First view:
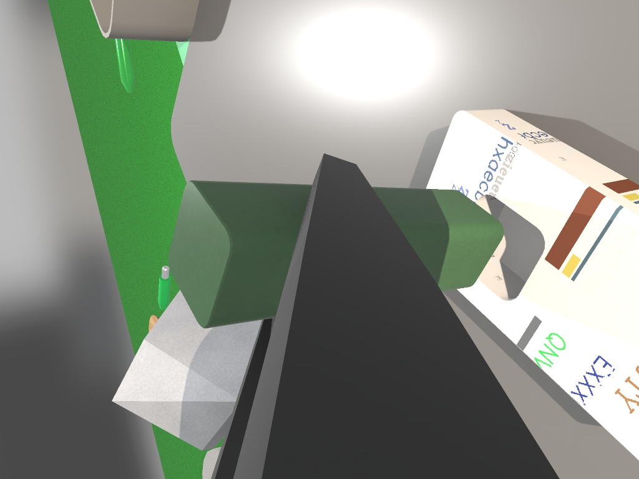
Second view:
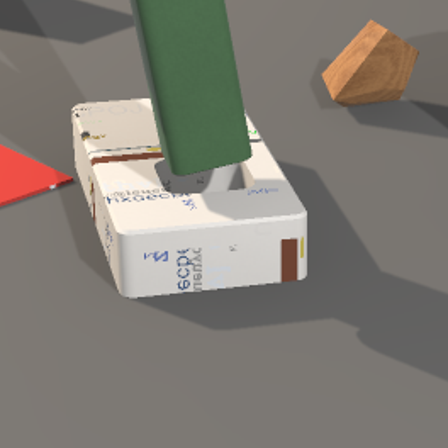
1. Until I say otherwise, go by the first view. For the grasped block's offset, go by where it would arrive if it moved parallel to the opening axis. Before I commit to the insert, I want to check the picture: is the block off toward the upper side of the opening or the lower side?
It's off toward the upper side in the picture.
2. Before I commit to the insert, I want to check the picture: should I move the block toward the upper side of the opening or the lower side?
Move it toward the lower side in the picture.
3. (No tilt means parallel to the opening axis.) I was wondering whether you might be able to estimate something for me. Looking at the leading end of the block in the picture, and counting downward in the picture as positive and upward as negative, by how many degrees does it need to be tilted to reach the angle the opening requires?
-5.8°
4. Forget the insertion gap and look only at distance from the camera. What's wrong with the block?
Too far from the camera.
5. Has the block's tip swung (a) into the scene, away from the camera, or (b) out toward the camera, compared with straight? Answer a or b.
a
